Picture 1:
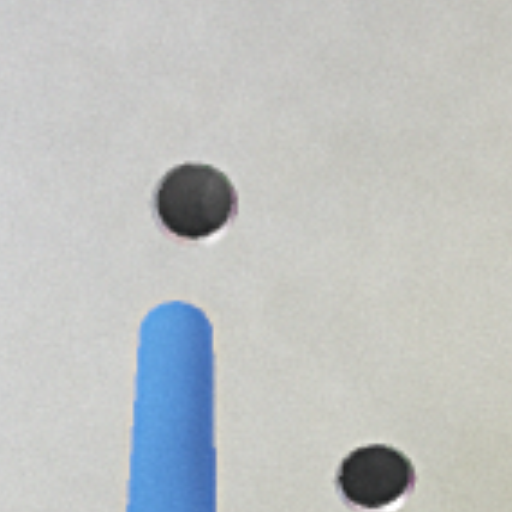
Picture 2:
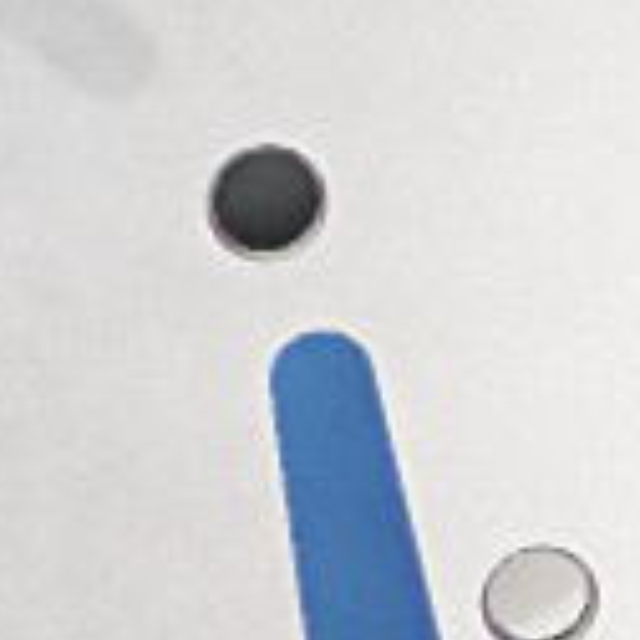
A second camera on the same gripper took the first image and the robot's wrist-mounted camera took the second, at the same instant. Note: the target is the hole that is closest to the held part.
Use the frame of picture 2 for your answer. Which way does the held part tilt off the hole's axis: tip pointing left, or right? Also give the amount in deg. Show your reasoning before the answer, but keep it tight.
Tip at [321, 377]
30 mm back along its center line: [367, 612]
If it were straight, that would be at [374, 611]
The difference has a component of 7.8 px left
At about 20.63 px/mm, that's 7.8 / 20.63 = 0.4 mm
Its back end leans asin(0.4 / 30) = 1° that way, so its tip points right
So: Right, 1°
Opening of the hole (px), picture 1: [194, 205]
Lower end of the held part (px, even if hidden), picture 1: [176, 333]
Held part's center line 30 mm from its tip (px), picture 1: [172, 494]
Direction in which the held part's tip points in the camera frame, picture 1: [0.02, -0.52, 0.85]
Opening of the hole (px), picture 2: [266, 203]
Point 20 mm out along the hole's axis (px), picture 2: [287, 300]
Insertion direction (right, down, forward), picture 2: [-0.01, -0.19, 0.98]
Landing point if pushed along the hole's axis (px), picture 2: [281, 202]
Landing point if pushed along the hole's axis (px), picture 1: [183, 205]
